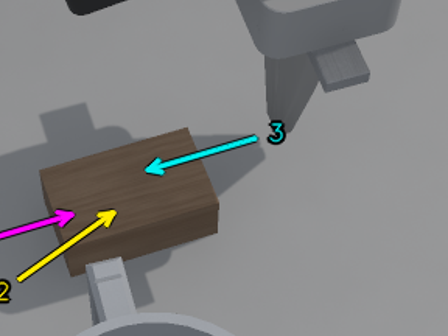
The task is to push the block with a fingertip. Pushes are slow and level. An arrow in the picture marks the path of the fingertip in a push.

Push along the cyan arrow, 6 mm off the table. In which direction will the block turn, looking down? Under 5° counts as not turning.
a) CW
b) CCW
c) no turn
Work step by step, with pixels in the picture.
The push goes from [255, 138] to [148, 169].
In the picture, it goes mostly left.
The center of mass is at [129, 202]. Projected to the push's height, it's at [129, 209].
The push's line passes above the center of mass.
Pushing left, above the center of mass, turns it counterclockwise.
Answer: b
